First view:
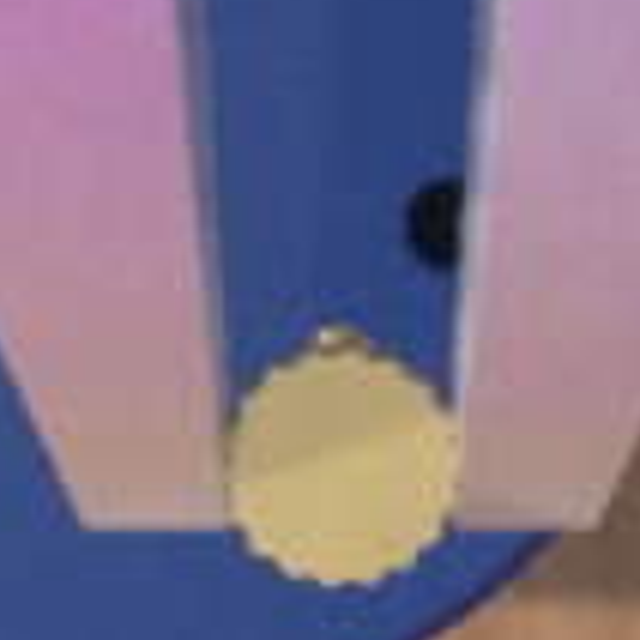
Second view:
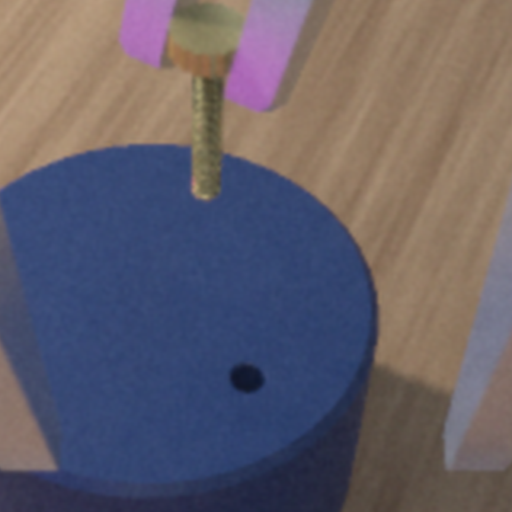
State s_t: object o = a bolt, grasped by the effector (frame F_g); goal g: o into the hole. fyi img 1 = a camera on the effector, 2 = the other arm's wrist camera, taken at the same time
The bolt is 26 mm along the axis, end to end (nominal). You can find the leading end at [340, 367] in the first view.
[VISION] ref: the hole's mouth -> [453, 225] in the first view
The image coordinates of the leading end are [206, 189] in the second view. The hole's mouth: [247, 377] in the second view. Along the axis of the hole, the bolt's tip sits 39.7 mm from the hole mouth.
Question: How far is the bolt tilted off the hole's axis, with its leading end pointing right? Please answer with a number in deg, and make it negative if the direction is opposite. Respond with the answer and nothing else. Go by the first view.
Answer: 0

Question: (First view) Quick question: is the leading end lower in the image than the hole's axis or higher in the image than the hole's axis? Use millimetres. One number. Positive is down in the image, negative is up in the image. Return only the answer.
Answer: 2.4

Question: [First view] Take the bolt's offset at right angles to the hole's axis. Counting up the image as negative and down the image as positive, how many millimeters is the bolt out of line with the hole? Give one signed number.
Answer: +2.4 mm
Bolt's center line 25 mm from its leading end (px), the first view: [340, 463]
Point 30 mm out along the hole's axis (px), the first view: [473, 291]
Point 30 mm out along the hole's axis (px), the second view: [255, 248]
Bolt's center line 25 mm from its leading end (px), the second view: [208, 36]
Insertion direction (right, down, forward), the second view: [-0.04, 0.56, 0.83]
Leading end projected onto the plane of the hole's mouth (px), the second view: [204, 369]
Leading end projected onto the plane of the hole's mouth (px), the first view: [340, 264]

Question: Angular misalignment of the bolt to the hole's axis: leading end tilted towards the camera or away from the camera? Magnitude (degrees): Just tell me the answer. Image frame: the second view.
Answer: 0°

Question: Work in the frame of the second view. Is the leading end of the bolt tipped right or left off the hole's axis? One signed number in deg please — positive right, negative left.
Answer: 0
